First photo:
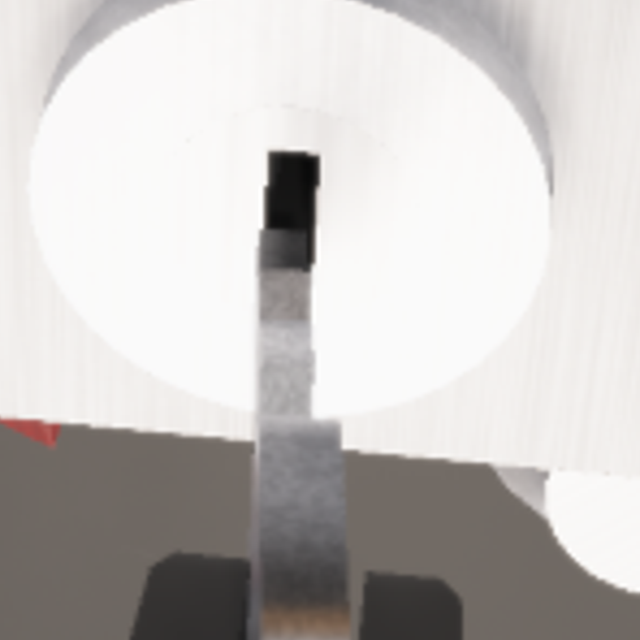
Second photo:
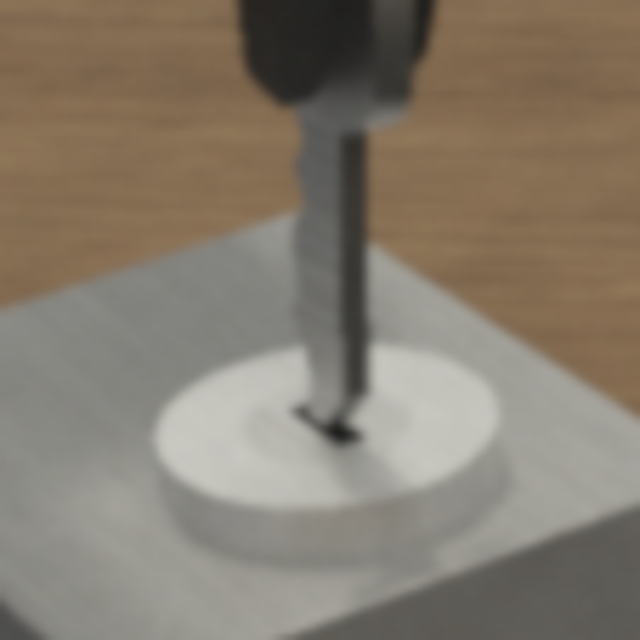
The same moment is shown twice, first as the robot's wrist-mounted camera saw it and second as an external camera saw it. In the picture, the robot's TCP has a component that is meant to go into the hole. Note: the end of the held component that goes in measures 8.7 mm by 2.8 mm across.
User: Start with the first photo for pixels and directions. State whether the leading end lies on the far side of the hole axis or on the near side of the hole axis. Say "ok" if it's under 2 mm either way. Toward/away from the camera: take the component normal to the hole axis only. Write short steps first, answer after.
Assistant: The first photo: leading end at (280, 249), hole at (290, 215)
The second photo: leading end at (330, 416), hole at (327, 424)
Let g be the gap along the axis, d the offset away from the first photo's camera, and s the offset to the right in the first photo
s ≈ -0.2 mm
In the first photo it looks 2.0 mm out along the axis: 0.6 g + 0.8 d = 2.0
In the second photo it looks 0.6 mm out along the axis: 0.89 g - 0.42 d + 0.19 s = 0.6
Solving: g = 1.4 mm, d = 1.4 mm
So: ok
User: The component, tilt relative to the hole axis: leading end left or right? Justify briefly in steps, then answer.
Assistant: Leading end at (280, 249)
30 mm back along its center line: (287, 587)
If it were straight, that would be at (224, 614)
The difference has a component of 57.4 px right
At about 20.39 px/mm, that's 57.4 / 20.39 = 2.8 mm
Its tail end leans asin(2.8 / 30) = 5° that way, so its leading end points left
So: left
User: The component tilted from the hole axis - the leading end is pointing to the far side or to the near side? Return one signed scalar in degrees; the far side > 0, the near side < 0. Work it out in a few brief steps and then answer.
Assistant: Leading end at (280, 249)
30 mm back along its center line: (287, 587)
If it were straight, that would be at (224, 614)
The difference has a component of 33.2 px to the near side
At about 14.63 px/mm, that's 33.2 / 14.63 = 2.3 mm
Its tail end leans asin(2.3 / 30) = 4° that way, so its leading end points to the far side
So: 4
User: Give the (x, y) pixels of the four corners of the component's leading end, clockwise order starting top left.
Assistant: (257, 228), (306, 231), (304, 270), (255, 267)
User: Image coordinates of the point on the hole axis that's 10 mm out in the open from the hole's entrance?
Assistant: (273, 325)
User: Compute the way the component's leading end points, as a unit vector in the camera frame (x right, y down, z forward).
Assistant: [-0.09, -0.66, 0.75]
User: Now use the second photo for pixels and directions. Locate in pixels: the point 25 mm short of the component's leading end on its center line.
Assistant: (327, 138)
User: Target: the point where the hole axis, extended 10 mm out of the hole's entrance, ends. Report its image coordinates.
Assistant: (319, 319)
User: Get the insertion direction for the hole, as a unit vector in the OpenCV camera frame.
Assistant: [0.04, 0.96, 0.29]
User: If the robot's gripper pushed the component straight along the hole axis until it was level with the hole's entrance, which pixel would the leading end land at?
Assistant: (331, 431)
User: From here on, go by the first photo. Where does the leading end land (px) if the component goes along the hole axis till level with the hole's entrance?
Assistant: (283, 234)
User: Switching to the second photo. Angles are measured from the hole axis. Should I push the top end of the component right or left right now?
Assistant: Left
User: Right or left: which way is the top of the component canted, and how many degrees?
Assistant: Right, 3 degrees
